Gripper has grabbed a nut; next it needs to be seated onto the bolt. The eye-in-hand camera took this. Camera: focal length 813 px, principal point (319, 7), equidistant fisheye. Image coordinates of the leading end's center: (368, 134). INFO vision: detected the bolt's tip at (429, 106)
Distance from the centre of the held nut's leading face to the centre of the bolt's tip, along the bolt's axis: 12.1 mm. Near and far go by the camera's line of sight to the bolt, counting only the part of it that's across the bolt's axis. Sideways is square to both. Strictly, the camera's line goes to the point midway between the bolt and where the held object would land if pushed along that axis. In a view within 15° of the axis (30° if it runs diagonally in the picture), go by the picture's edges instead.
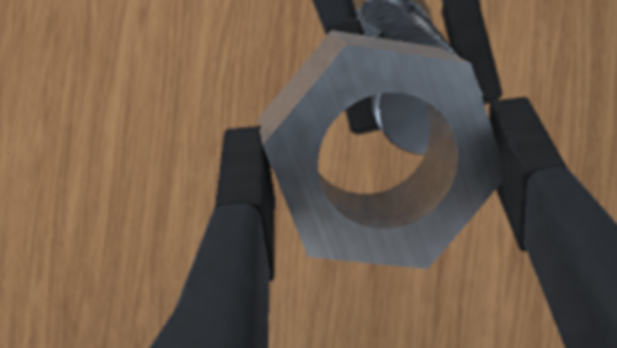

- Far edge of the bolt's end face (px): (445, 150)
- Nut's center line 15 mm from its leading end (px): (383, 154)
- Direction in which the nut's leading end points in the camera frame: [-0.12, -0.09, 0.99]
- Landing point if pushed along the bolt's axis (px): (364, 115)
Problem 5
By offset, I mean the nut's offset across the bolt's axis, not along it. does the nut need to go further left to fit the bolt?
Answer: no
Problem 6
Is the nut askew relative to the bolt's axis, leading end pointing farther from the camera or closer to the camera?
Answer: Farther
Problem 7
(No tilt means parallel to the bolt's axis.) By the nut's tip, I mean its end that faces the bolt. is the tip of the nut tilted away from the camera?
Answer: yes
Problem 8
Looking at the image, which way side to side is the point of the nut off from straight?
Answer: Left
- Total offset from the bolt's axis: 14 mm
